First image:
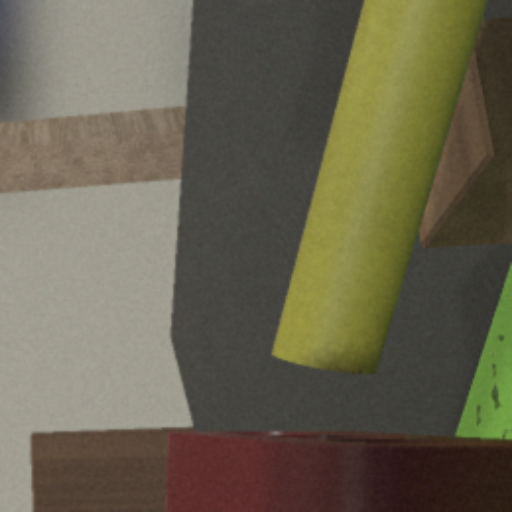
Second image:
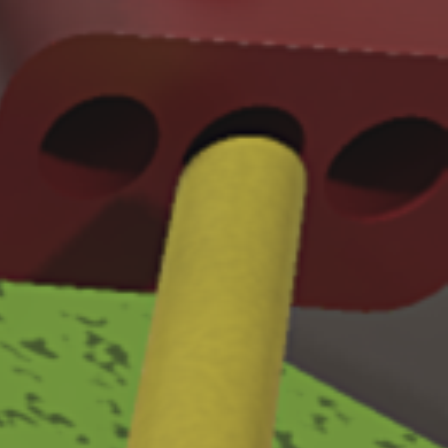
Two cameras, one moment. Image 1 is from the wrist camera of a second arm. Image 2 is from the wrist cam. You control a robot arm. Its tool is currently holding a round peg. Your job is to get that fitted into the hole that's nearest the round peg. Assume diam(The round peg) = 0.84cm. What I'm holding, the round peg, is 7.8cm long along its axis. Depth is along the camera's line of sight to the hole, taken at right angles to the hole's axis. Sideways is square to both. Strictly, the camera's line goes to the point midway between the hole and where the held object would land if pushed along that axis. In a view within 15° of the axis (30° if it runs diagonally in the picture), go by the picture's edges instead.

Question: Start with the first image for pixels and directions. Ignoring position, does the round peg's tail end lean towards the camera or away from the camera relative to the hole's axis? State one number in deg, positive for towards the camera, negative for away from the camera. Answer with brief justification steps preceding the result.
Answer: If it were straight, the round peg would be seen about 92° from end-on
It's seen about 83° from end-on
Its tail end leans 92 - 83 = 9° towards the camera, so its leading end points away from the camera
Answer: 9
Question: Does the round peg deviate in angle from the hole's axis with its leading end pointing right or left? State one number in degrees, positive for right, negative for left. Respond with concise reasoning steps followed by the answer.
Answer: Leading end at (323, 362)
20 mm back along its center line: (391, 117)
If it were straight, that would be at (330, 126)
The difference has a component of 60.0 px right
At about 13.69 px/mm, that's 60.0 / 13.69 = 4.4 mm
Its tail end leans asin(4.4 / 20) = 13° that way, so its leading end points left
Answer: -13
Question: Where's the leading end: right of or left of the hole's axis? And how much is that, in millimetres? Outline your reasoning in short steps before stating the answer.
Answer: Leading end at (323, 362), hole at (321, 436)
Gap along the axis ≈ 6.5 mm
Pushed straight in, it lands at (320, 437)
Its miss has a component of 1.2 px left
Scale that way ≈ 12.53 px/mm
Offset = 1.2 / 12.53 = 0.1 mm
Answer: Left, 0.1 mm
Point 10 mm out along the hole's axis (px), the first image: (325, 323)
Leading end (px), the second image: (240, 187)
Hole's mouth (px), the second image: (242, 159)
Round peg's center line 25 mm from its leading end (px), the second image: (204, 406)
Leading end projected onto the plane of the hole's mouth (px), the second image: (221, 145)
